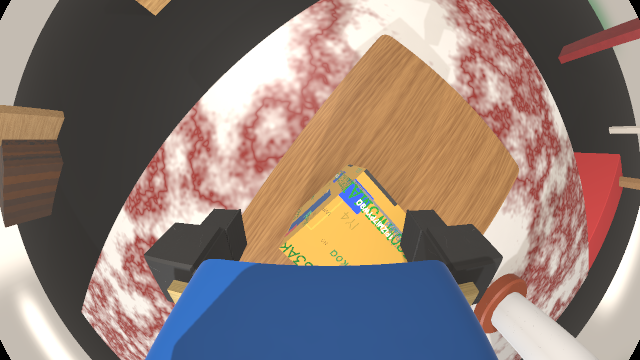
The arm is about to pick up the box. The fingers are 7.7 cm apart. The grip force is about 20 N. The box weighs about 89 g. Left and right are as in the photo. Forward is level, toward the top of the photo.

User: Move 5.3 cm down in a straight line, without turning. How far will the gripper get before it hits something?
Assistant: About 0.6 cm
